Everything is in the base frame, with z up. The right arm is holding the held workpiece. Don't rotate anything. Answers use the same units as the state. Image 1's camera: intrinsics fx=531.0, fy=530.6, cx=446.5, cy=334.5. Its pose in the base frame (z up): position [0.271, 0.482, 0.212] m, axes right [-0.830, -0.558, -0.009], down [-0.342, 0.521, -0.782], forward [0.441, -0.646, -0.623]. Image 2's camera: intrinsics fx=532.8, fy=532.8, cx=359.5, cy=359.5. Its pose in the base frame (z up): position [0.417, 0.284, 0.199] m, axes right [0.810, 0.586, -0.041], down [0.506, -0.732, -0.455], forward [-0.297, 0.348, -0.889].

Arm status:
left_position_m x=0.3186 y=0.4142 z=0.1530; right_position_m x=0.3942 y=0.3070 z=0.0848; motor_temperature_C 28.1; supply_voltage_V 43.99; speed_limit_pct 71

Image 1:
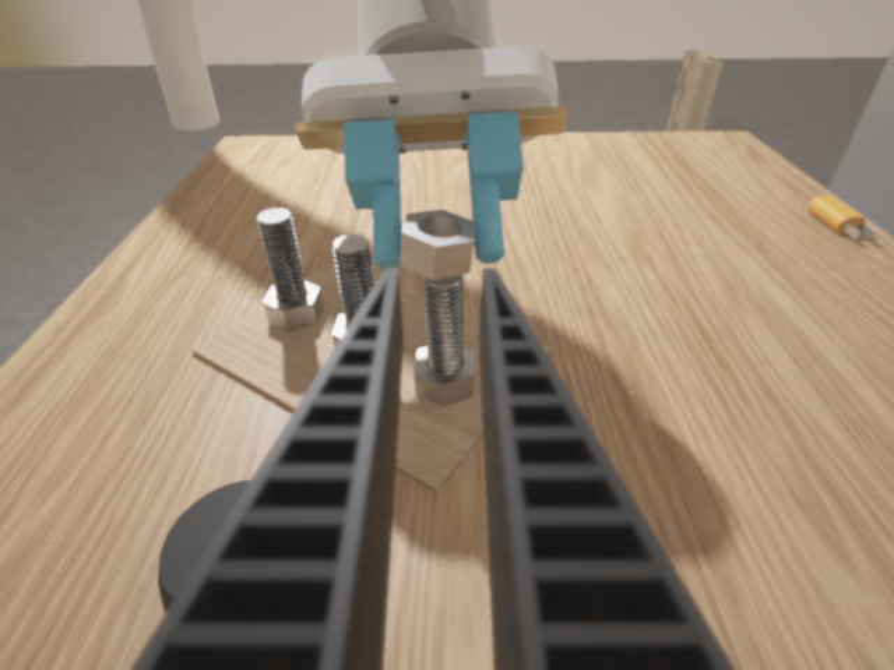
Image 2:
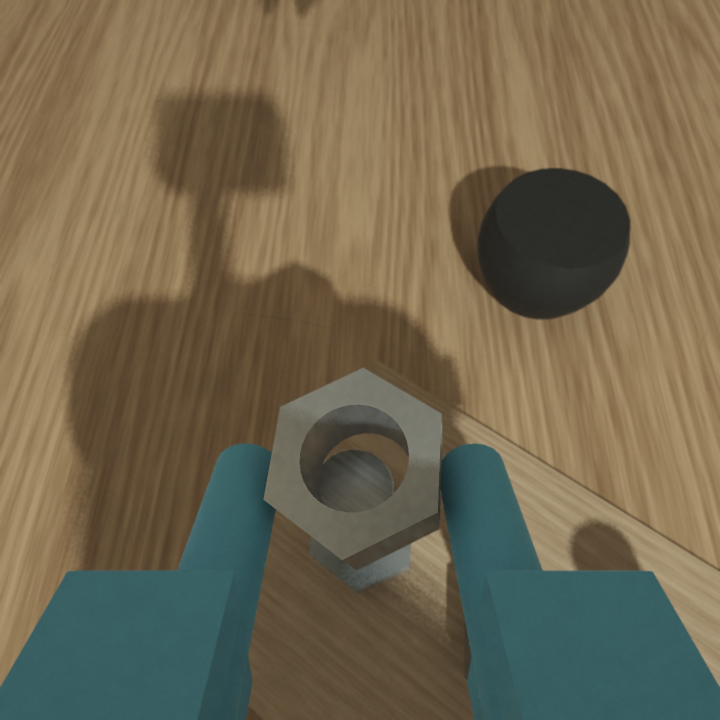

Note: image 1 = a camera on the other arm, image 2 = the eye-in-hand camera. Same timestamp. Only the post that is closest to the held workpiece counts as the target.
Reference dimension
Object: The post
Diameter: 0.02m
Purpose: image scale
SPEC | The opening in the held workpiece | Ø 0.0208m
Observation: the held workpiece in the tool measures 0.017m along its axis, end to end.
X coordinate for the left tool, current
0.3186

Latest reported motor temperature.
28.1 C
